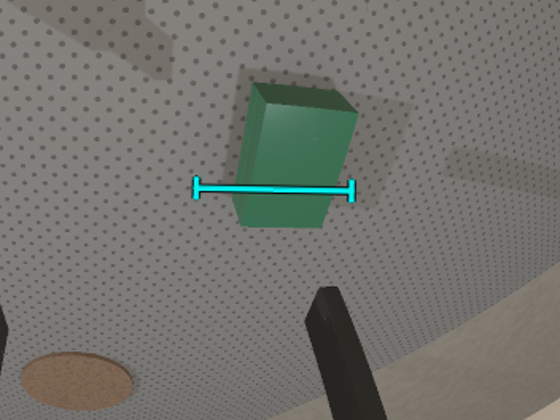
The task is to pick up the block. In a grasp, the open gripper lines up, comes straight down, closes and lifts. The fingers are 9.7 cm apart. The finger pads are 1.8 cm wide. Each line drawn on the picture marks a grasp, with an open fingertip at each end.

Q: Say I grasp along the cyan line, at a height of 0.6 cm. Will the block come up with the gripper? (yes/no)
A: yes
